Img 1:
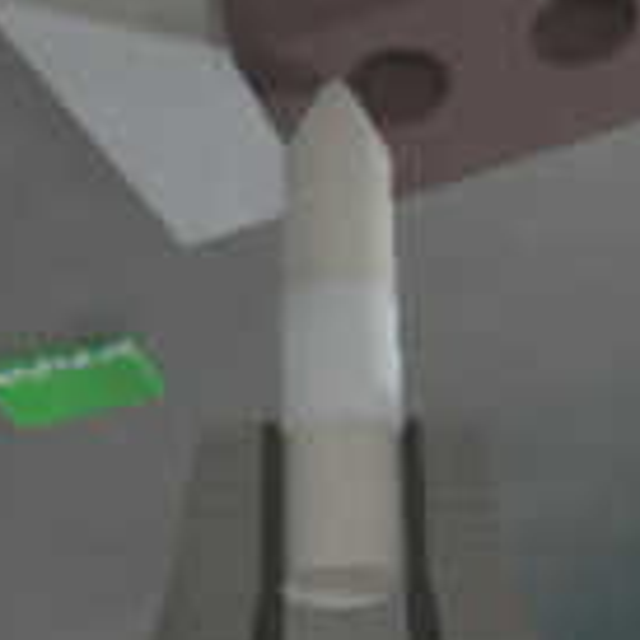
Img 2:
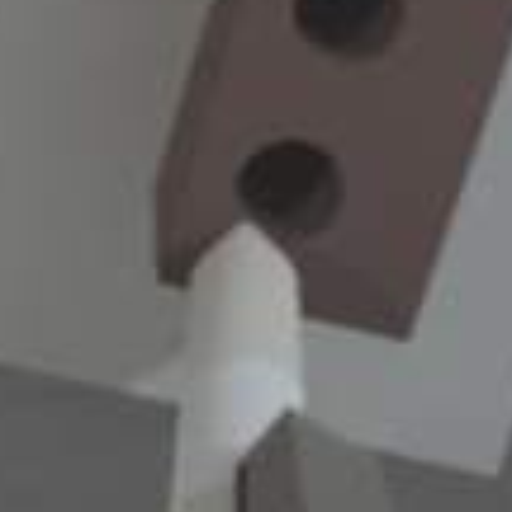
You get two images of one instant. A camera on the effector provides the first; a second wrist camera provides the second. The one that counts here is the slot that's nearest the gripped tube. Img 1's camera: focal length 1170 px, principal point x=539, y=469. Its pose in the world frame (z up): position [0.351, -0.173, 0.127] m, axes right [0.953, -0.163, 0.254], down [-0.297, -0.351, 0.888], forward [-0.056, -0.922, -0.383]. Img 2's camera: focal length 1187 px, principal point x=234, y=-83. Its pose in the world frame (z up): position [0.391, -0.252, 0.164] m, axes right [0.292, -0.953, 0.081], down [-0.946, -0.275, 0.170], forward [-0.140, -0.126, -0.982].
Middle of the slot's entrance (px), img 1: x=395, y=90
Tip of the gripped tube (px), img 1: x=335, y=89
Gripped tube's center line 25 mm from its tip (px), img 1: x=338, y=262
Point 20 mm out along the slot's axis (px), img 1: x=431, y=221
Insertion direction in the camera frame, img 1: [-0.25, -0.89, 0.38]
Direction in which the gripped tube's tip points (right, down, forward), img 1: [-0.09, -0.91, 0.42]
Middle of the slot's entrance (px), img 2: x=289, y=191
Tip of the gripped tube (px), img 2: x=244, y=233
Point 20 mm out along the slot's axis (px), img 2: x=313, y=265
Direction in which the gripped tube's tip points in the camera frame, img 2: [0.02, -0.31, 0.95]
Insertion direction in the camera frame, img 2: [-0.08, -0.17, 0.98]
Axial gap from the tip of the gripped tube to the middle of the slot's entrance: 0.4 mm
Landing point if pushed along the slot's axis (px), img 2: x=244, y=232
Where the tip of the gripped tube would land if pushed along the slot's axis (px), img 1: x=334, y=86

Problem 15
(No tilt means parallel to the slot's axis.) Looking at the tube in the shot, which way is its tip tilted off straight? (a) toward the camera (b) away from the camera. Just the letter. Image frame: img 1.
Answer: b

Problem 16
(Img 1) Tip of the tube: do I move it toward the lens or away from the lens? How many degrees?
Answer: Toward the lens, 2°

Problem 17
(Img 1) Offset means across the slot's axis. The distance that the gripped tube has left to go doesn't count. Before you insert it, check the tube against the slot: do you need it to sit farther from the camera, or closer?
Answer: Farther

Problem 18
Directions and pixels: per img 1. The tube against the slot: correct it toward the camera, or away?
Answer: away

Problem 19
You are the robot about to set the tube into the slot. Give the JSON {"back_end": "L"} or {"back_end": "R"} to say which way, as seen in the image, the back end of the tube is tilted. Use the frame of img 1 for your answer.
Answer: {"back_end": "L"}

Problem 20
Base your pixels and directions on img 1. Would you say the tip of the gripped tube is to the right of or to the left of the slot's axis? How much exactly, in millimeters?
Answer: 7.0 mm left
